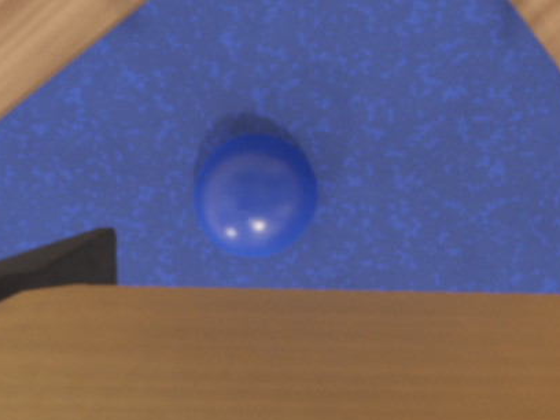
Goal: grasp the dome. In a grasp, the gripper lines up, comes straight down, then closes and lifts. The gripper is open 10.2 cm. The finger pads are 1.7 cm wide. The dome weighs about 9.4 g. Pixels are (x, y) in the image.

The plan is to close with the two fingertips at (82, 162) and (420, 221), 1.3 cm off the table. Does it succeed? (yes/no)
no
